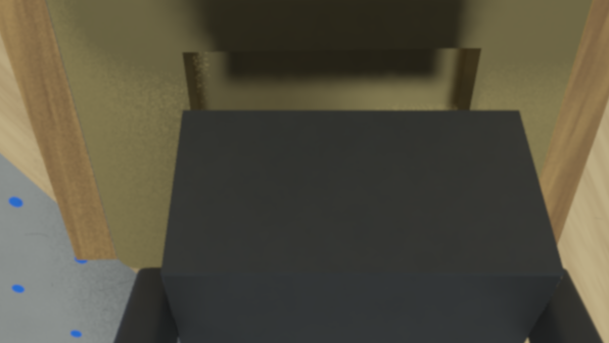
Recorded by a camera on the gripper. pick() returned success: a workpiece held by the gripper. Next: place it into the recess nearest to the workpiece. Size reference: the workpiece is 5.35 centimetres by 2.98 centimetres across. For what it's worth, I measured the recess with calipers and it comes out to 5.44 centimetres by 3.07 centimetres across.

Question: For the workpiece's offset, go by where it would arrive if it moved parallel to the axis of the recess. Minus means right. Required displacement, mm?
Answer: 2.1 mm
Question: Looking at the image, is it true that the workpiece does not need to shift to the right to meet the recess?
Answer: Yes
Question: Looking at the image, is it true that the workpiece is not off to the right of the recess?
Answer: No
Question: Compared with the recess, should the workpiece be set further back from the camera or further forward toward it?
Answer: Further back
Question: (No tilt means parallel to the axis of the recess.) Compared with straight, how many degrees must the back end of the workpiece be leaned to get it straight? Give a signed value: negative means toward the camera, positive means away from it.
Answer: -9°
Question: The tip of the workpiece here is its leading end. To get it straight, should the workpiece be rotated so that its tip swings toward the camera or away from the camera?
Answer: Away from the camera
